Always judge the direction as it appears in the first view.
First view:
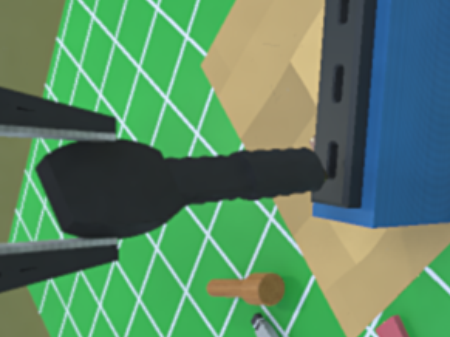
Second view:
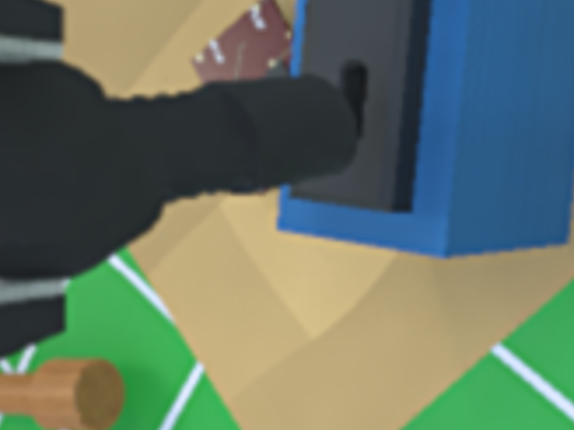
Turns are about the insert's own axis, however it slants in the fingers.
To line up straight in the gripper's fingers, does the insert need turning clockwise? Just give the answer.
yes

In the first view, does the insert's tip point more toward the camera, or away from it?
away

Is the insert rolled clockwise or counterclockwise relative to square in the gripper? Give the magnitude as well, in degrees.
30° counterclockwise

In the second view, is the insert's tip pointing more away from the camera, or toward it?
away
